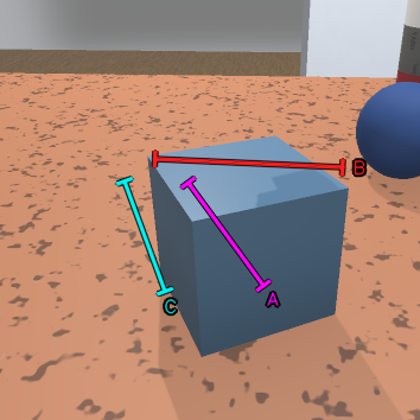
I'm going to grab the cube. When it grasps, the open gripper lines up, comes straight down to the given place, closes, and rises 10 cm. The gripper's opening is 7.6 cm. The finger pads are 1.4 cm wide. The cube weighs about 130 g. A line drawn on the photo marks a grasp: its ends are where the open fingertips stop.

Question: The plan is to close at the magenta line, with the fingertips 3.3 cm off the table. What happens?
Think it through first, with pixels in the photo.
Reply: Open fingertips: [188, 182] and [263, 285]
Way in: clear.
The fingers overlap it by 1.9 cm from their tips.
Width at the pads: 5.2 cm
Once gripped, the pads press on it head-on.
Weight: about 130 g
Center of mass: [242, 235], 0.9 cm horizontally from the middle of where it's gripped
The pads can hold that.
Answer: It's held firmly, and lifts cleanly.
